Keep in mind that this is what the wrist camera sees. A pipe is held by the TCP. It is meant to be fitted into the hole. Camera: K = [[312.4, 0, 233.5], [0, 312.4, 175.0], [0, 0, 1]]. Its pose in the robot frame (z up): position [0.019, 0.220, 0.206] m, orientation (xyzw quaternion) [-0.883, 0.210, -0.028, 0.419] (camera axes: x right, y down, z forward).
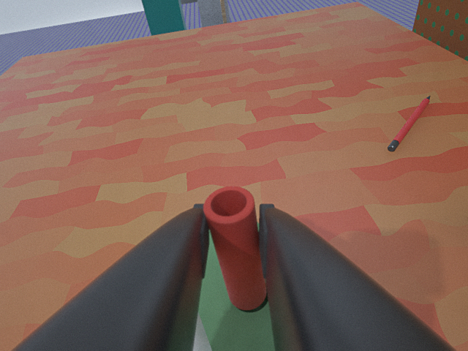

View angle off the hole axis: 29 degrees
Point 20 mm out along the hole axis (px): (246, 272)
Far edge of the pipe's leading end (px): (244, 274)
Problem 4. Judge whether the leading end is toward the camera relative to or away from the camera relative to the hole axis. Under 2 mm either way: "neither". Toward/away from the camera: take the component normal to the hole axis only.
neither
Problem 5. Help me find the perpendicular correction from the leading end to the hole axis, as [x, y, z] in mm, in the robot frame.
[1.2, -0.7, 0.0]
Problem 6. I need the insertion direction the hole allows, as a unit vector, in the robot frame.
[0.00, 0.00, -1.00]
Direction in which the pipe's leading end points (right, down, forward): [0.14, 0.75, 0.64]
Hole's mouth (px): (250, 293)
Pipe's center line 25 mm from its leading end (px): (241, 264)
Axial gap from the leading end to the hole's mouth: 2.0 mm
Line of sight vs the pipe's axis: 30 degrees
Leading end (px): (247, 291)
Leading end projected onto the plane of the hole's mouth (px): (247, 293)
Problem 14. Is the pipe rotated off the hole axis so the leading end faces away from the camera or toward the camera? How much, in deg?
0 degrees
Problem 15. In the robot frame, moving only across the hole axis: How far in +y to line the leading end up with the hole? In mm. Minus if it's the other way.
-0.7
